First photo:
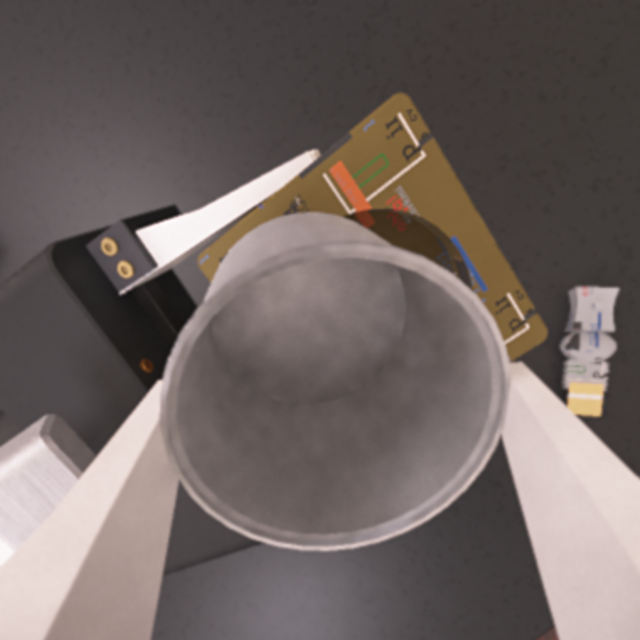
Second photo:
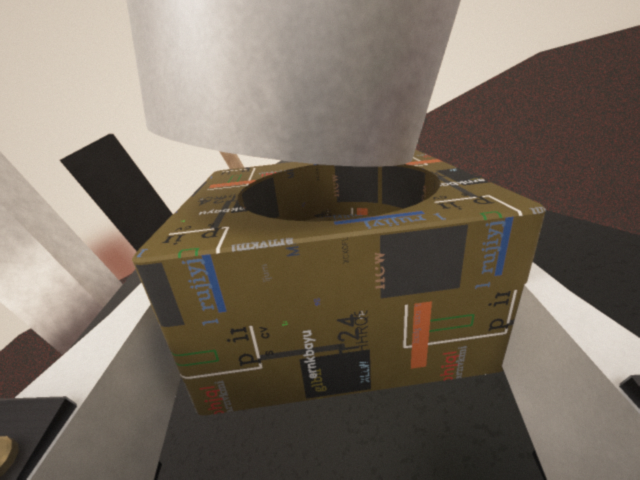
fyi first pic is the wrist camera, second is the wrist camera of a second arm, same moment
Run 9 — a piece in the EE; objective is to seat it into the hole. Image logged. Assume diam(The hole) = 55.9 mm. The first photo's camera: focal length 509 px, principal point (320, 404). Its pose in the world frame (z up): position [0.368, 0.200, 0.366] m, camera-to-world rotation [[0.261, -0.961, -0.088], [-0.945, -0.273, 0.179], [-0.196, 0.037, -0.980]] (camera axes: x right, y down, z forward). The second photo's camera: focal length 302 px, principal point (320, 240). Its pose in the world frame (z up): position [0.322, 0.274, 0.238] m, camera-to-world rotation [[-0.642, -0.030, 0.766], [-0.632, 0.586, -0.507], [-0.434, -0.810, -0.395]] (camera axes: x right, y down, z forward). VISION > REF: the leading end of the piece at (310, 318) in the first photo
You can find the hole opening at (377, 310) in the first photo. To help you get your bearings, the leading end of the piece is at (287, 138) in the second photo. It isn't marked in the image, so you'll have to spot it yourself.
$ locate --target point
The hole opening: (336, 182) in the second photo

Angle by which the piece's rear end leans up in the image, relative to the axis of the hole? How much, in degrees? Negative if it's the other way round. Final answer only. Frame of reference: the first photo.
-10
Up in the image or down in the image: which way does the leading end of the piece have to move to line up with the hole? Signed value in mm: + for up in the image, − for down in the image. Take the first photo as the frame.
0
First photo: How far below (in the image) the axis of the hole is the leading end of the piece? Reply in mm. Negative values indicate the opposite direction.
0
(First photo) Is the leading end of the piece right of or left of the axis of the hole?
Left
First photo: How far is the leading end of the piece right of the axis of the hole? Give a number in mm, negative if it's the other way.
-19
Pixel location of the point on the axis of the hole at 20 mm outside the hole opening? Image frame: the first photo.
(384, 323)
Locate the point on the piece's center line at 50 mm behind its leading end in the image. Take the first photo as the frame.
(338, 415)
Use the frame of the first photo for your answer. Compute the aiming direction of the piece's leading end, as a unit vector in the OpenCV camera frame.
[-0.12, -0.50, 0.86]
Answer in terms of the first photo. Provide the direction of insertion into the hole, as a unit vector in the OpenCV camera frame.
[0.02, -0.34, 0.94]
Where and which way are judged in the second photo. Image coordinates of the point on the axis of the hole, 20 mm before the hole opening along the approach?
(330, 107)
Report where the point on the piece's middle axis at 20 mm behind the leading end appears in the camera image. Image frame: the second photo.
(296, 28)
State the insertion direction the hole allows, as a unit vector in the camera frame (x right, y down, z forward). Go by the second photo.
[0.09, 0.89, 0.44]
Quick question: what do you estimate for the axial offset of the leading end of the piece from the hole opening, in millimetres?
15 mm
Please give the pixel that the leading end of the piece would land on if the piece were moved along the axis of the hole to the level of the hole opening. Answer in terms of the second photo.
(296, 205)
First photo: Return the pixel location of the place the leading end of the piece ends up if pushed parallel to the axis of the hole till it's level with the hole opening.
(312, 308)
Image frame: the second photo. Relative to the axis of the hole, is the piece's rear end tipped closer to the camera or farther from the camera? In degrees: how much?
Farther, 1°
